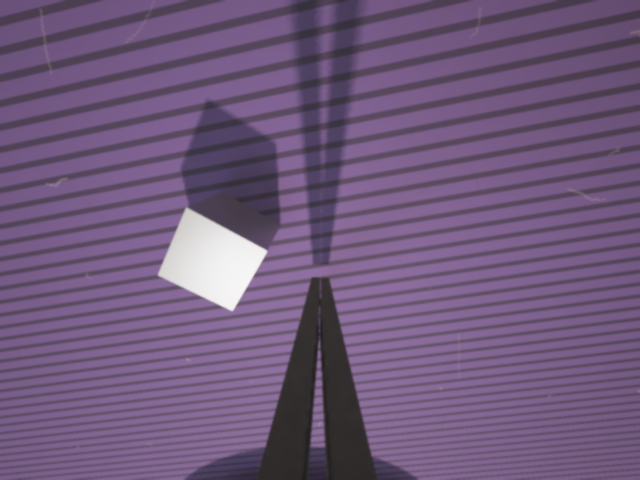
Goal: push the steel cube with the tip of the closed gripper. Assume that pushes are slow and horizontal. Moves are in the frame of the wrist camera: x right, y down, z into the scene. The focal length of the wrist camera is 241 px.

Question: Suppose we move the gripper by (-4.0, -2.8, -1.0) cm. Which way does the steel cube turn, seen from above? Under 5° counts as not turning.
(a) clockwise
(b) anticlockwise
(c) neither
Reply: b

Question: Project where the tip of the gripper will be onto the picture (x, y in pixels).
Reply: (233, 239)

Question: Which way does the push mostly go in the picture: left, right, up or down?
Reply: left

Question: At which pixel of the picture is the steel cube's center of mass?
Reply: (226, 247)
